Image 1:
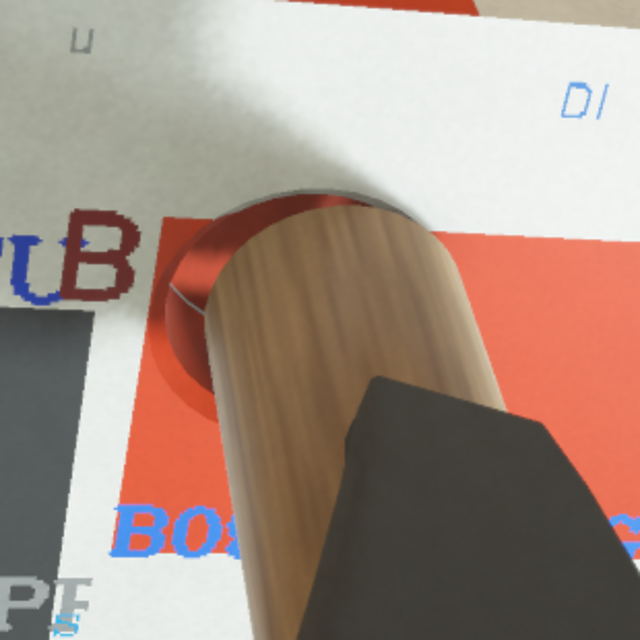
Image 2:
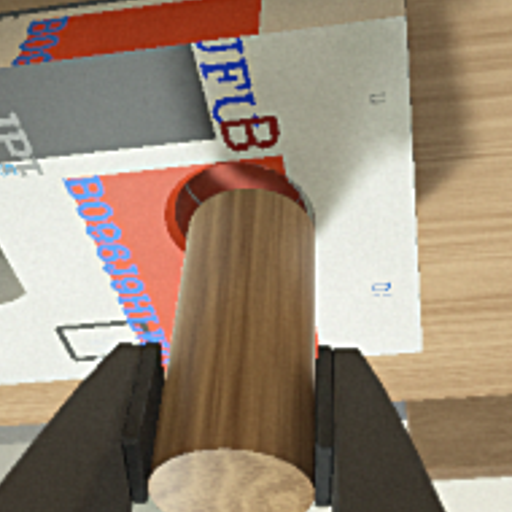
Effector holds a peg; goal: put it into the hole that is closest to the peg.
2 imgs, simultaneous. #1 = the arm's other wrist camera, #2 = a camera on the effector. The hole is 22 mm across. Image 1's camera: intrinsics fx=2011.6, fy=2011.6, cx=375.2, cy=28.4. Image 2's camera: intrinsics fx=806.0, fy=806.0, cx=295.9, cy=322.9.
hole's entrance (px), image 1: (302, 317)
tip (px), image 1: (334, 314)
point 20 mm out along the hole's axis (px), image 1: (341, 486)
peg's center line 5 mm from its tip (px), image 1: (344, 353)
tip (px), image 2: (252, 237)
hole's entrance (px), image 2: (240, 222)
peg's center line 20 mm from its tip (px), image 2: (244, 329)
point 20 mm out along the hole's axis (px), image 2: (231, 312)
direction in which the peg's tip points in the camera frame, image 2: [0.02, -0.75, 0.66]
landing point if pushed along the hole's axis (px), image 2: (252, 231)
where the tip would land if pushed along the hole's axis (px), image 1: (331, 301)
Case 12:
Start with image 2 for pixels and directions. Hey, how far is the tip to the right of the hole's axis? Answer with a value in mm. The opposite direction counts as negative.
2
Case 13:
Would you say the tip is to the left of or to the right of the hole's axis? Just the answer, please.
right
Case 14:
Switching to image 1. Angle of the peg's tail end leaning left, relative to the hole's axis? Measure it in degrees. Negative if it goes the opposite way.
0
